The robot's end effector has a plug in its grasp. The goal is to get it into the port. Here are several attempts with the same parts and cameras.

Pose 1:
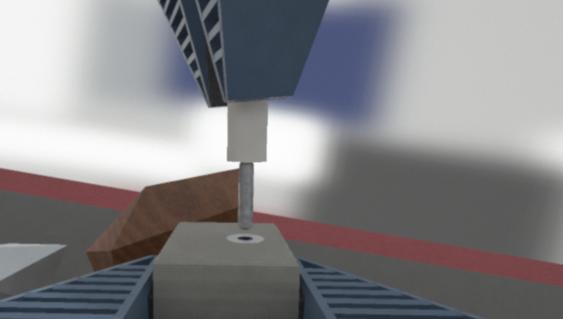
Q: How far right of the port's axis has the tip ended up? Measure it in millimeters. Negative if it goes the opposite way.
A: 0
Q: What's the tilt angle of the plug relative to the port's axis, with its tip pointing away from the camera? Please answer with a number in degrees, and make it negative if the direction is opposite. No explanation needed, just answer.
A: 0
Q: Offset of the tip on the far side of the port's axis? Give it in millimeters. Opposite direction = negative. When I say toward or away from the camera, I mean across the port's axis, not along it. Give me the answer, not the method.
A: 0
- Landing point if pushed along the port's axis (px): [245, 238]
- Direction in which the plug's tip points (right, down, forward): [-0.01, 0.99, 0.11]

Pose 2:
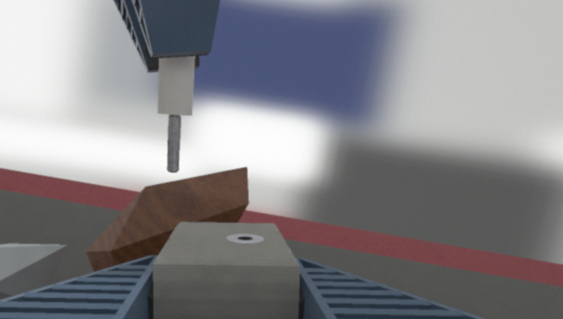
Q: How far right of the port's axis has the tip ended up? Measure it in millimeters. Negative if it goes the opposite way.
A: -21
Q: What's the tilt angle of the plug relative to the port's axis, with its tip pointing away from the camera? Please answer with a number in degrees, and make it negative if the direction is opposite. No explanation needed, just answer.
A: 5
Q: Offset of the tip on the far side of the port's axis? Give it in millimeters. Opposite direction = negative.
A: 21
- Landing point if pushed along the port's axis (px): [172, 222]
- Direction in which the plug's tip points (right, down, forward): [-0.06, 0.98, 0.19]

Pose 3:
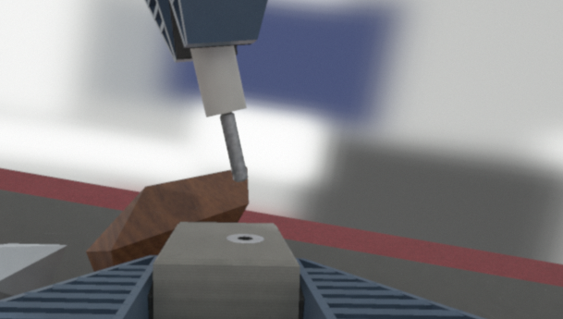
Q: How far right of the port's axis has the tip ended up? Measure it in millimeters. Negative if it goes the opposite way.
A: -1
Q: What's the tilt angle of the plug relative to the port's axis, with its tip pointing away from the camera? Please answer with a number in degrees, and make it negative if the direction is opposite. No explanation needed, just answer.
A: 5
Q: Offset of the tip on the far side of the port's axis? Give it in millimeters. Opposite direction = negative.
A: -1
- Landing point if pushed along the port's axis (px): [240, 238]
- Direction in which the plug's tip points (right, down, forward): [0.22, 0.96, 0.17]

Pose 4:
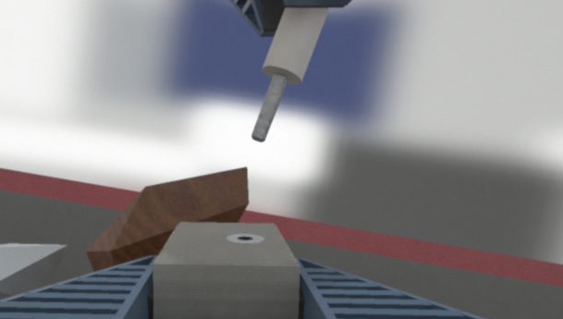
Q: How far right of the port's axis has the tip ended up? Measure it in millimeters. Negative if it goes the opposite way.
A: 3
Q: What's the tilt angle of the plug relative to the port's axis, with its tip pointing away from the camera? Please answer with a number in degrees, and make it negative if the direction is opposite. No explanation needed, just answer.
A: -8
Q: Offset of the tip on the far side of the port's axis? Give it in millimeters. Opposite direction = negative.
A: -2
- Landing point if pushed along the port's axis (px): [254, 240]
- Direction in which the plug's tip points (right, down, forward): [-0.35, 0.94, -0.01]

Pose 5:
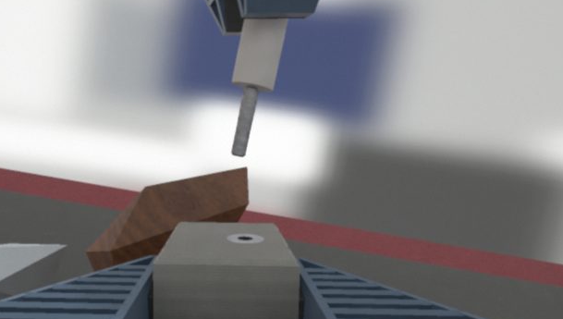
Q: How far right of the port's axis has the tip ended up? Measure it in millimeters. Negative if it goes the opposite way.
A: -2
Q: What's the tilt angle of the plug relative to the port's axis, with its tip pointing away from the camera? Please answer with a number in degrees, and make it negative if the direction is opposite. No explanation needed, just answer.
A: 0
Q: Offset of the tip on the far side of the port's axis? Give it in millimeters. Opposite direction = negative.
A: -2
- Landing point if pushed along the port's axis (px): [236, 239]
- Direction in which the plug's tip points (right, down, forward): [-0.20, 0.97, 0.12]

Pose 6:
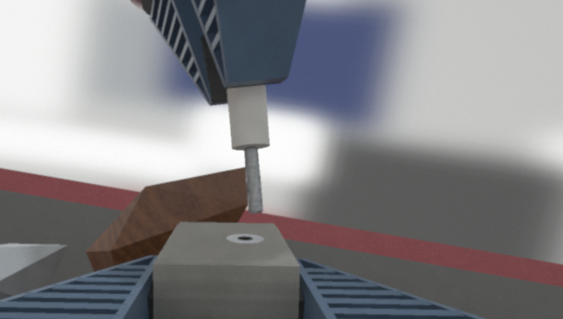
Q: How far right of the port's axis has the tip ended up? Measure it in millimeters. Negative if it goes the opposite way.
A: 3
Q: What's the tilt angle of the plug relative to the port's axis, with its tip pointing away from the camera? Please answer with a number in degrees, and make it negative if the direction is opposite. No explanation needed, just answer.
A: -10
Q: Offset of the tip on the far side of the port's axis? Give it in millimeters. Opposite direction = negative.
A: 1
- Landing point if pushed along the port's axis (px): [255, 237]
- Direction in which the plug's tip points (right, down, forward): [0.07, 0.99, -0.07]

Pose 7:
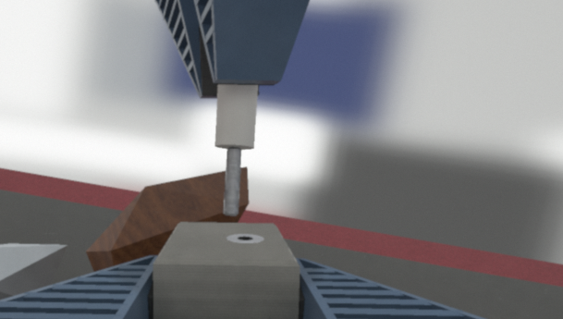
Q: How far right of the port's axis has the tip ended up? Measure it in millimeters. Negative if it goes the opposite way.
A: -4
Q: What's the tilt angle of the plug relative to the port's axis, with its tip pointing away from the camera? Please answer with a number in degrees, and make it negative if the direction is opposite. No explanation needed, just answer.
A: -8
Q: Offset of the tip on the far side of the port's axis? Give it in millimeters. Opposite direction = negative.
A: -2
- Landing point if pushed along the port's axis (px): [230, 239]
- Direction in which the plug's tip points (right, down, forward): [-0.06, 1.00, -0.03]

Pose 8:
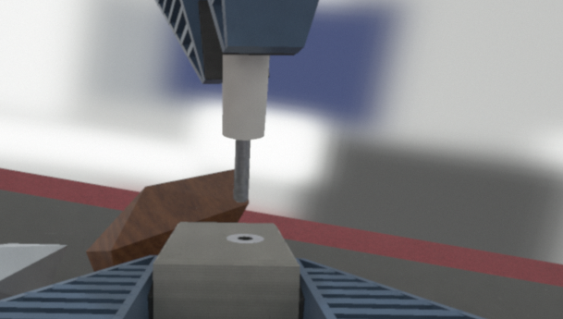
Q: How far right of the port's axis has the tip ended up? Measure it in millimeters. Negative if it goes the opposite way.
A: -1
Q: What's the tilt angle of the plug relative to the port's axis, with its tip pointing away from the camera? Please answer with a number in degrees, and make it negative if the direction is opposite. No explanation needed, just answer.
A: 16
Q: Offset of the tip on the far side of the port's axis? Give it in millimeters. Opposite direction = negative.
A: 0
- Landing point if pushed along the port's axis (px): [240, 238]
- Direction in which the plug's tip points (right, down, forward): [-0.01, 0.93, 0.38]
